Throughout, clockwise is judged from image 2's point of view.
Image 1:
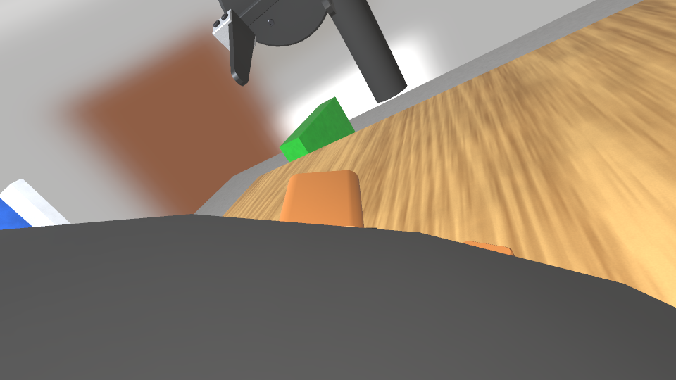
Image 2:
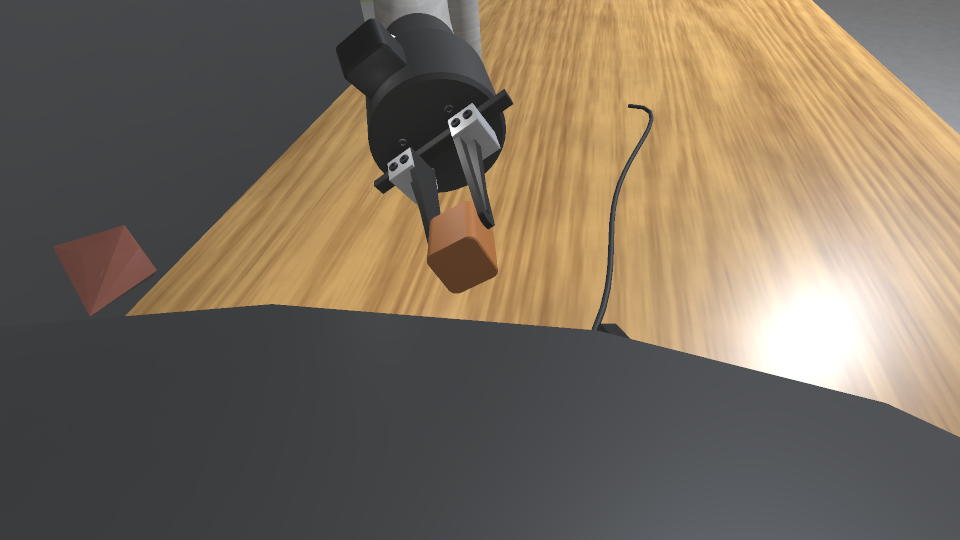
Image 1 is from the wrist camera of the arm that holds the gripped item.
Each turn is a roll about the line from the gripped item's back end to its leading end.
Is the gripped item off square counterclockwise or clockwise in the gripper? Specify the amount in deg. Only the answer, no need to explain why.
clockwise, 5°

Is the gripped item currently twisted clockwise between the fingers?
yes
